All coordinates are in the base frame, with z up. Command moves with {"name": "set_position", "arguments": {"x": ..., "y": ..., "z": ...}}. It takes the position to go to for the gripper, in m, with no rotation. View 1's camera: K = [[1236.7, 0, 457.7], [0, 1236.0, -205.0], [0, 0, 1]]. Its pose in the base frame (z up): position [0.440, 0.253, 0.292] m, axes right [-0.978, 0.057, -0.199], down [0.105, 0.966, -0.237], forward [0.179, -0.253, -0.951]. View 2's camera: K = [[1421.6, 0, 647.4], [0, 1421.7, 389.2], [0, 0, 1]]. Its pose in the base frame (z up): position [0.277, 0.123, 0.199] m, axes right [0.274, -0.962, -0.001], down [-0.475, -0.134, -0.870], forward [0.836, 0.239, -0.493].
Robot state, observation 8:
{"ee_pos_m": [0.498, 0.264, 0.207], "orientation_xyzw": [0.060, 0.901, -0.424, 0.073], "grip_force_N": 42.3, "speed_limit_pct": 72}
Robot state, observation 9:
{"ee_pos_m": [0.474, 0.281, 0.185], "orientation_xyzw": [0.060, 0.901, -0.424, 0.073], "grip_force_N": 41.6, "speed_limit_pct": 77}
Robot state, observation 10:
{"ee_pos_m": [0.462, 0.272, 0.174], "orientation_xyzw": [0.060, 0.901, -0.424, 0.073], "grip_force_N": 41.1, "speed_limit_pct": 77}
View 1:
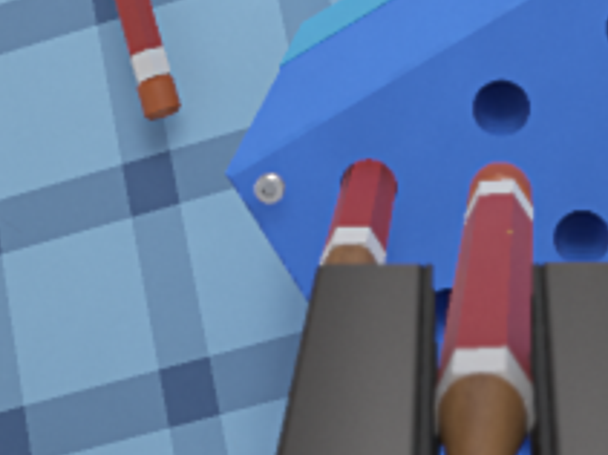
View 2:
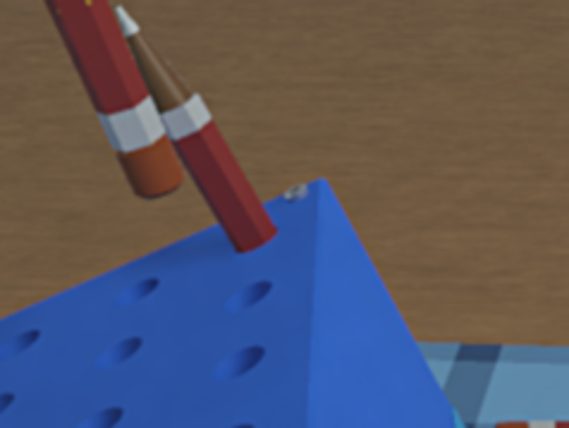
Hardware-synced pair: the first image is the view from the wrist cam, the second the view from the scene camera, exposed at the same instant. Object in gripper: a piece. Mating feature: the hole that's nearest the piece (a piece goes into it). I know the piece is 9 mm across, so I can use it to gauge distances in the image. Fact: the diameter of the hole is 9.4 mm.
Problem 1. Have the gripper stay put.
{"name": "set_position", "arguments": {"x": 0.462, "y": 0.272, "z": 0.174}}
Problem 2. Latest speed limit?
77%
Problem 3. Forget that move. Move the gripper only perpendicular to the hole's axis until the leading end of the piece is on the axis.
{"name": "set_position", "arguments": {"x": 0.461, "y": 0.267, "z": 0.175}}
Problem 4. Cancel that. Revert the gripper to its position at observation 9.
{"name": "set_position", "arguments": {"x": 0.474, "y": 0.281, "z": 0.185}}
